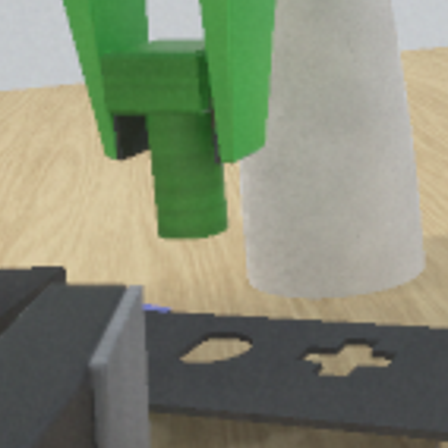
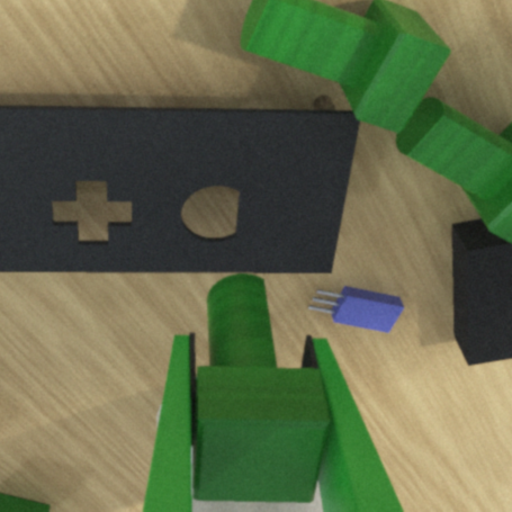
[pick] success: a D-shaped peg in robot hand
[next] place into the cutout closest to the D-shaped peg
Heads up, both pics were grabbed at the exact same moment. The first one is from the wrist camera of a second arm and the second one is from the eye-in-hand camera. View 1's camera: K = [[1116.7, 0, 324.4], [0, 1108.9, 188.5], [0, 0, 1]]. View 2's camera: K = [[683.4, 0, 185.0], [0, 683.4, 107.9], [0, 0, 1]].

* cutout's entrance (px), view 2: (216, 214)
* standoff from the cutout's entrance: 26 mm
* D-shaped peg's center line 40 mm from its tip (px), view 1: (174, 51)
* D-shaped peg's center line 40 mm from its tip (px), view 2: (258, 460)

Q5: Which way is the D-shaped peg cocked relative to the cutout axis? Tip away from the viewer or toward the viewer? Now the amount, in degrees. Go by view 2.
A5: away, 1 deg

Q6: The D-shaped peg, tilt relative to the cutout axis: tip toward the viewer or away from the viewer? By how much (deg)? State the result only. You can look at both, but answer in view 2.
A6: away, 1 deg
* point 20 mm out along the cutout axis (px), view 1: (201, 260)
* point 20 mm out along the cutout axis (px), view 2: (222, 268)
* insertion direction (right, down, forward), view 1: [0.08, 0.97, 0.22]
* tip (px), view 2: (241, 300)

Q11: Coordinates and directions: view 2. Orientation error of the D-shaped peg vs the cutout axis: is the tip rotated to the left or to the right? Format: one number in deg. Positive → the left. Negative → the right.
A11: -2

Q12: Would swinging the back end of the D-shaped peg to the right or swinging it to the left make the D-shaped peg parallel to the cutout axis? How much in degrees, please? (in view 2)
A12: right, 2 deg

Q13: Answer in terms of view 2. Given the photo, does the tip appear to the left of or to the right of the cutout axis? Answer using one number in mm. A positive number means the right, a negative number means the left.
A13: 3
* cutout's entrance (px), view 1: (211, 346)
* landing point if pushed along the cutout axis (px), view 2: (231, 228)

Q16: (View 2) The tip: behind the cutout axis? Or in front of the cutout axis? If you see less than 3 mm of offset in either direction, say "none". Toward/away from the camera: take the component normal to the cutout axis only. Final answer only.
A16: behind

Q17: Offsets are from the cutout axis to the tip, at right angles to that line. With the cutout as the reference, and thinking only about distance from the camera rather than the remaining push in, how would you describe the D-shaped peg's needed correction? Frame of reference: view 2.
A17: Closer to the camera
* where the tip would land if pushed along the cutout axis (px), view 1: (204, 338)
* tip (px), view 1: (192, 229)
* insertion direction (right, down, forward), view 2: [-0.03, -0.49, 0.87]
